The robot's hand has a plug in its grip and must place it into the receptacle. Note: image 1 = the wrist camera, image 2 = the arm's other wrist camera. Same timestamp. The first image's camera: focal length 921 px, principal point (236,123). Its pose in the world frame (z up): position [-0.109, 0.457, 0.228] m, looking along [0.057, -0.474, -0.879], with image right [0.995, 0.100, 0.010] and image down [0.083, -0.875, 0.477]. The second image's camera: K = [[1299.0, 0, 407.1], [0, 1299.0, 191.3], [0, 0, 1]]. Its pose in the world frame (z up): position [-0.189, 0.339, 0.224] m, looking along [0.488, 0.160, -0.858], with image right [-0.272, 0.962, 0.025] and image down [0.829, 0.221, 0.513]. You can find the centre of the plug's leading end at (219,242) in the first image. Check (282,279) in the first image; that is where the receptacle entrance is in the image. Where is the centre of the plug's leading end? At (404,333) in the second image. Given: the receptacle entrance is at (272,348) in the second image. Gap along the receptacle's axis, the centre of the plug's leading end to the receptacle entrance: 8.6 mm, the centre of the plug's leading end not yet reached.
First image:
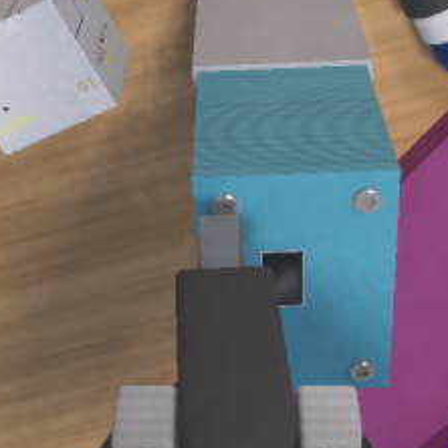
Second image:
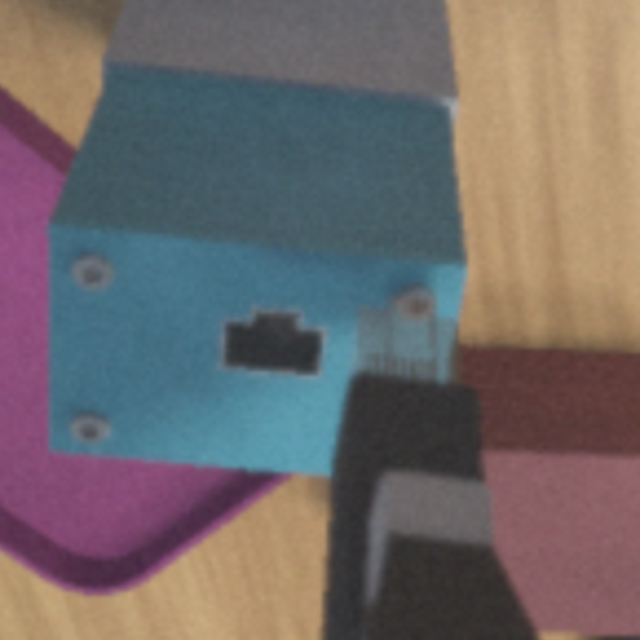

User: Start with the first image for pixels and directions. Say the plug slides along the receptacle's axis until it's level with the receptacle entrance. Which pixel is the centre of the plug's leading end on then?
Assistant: (219,213)
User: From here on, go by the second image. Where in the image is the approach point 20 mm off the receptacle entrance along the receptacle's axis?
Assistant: (261,459)
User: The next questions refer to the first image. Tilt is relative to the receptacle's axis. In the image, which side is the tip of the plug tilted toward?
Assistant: Left
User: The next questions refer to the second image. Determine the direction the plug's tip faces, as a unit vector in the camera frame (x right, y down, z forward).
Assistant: [0.00, -0.56, 0.83]
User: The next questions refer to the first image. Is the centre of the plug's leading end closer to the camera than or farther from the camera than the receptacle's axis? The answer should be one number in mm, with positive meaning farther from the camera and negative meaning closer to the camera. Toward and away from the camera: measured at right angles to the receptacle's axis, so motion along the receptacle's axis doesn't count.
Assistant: -15
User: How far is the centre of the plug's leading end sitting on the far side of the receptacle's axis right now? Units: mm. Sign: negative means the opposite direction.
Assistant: -15
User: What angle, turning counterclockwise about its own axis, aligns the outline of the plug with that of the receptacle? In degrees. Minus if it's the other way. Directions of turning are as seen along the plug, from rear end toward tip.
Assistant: +2
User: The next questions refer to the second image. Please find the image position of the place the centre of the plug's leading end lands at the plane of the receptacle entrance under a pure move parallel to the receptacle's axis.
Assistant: (402,290)
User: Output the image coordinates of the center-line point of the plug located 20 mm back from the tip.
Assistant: (404,459)
